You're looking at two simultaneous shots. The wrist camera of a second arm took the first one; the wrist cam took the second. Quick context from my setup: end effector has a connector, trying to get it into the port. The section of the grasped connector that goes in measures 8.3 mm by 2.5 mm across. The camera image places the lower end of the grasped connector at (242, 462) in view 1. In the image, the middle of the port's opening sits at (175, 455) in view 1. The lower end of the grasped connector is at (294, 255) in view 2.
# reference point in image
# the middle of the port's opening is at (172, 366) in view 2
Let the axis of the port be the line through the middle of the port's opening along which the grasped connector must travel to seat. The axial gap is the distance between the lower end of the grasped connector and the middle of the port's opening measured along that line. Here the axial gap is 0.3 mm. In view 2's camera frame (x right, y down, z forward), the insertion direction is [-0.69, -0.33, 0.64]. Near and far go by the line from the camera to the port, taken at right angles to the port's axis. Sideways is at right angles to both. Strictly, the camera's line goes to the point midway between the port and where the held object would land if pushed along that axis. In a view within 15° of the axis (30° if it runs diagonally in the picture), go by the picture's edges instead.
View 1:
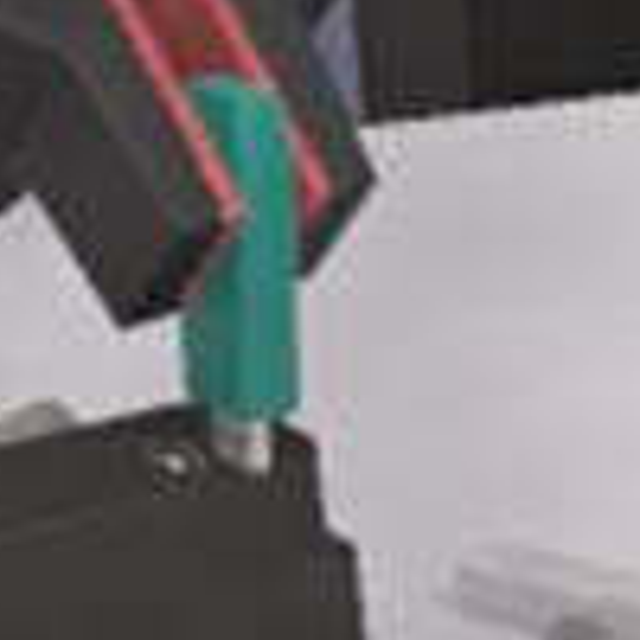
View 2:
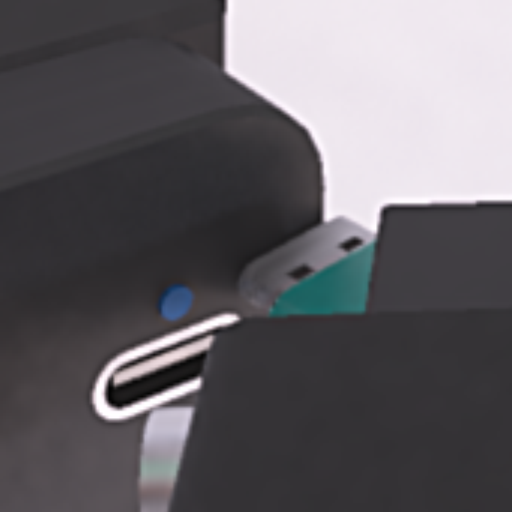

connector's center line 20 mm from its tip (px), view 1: (237, 288)
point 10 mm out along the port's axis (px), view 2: (274, 452)
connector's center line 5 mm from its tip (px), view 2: (347, 286)
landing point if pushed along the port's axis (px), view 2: (290, 253)
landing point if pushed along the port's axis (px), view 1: (242, 464)
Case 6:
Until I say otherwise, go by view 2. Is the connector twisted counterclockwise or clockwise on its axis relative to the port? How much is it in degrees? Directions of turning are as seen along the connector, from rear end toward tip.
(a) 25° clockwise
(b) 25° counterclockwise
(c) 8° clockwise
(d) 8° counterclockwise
d
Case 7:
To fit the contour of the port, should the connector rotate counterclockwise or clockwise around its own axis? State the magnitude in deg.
8° clockwise
